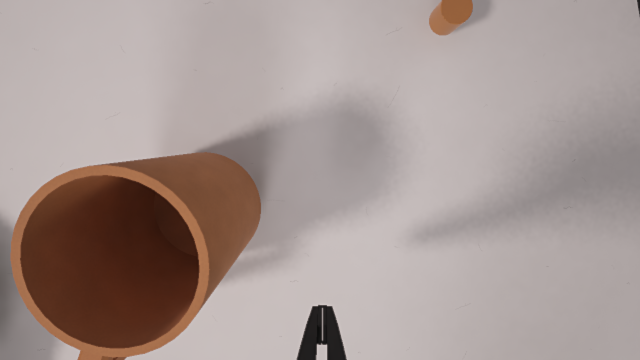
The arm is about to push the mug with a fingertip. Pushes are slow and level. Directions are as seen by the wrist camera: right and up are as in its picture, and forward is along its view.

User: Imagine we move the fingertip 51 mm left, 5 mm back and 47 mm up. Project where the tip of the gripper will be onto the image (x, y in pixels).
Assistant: [212, 217]

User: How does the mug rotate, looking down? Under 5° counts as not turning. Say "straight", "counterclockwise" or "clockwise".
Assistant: counterclockwise

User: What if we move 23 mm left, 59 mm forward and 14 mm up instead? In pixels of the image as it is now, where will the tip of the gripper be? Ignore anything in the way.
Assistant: [287, 257]

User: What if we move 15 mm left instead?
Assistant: [290, 313]
